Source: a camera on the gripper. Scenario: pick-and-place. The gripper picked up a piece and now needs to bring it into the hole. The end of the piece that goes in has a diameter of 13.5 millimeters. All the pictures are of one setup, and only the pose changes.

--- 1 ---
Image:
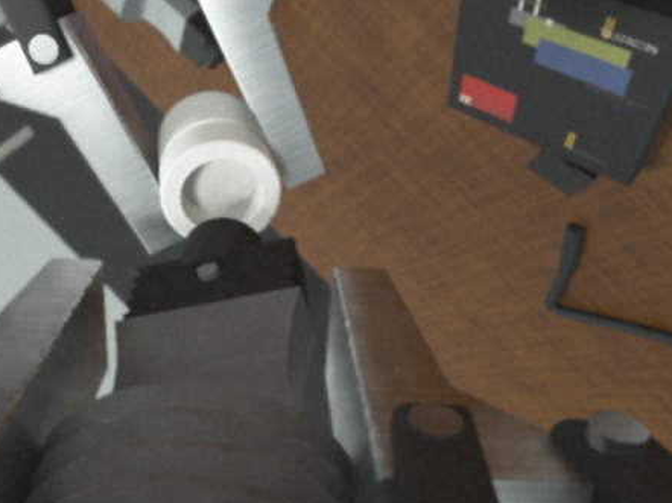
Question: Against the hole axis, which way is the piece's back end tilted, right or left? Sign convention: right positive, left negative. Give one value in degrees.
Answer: -10

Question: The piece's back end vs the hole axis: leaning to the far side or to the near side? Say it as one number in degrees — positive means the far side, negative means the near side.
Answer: 1

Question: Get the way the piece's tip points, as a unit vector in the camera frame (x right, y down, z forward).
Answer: [0.04, -0.56, 0.83]

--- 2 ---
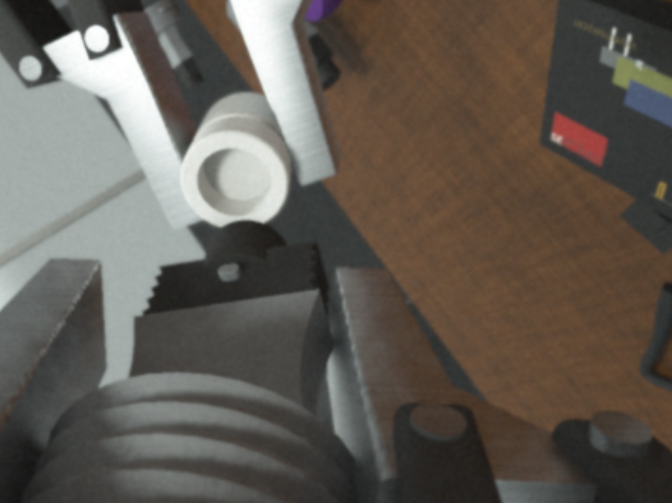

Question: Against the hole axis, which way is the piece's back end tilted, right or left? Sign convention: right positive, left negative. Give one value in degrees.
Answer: 1

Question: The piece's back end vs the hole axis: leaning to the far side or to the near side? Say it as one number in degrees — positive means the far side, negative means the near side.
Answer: 3

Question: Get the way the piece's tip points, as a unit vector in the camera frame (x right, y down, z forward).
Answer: [0.11, -0.54, 0.84]

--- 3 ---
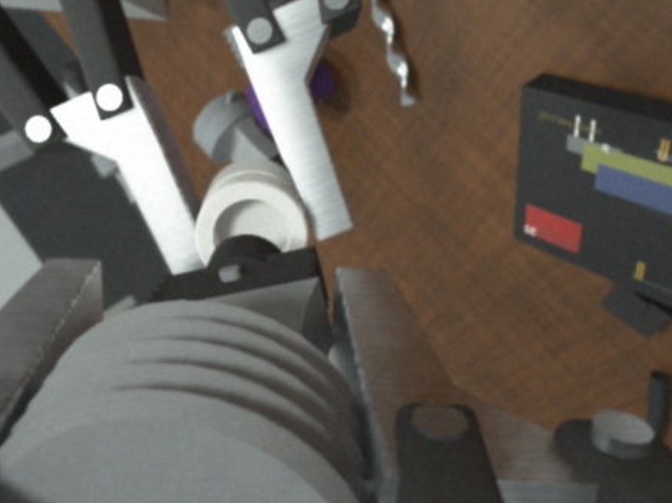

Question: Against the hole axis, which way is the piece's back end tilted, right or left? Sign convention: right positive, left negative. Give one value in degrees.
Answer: -4

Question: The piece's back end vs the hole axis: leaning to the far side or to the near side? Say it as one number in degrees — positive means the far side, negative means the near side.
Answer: 5

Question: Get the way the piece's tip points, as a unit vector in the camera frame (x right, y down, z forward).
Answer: [0.11, -0.35, 0.93]
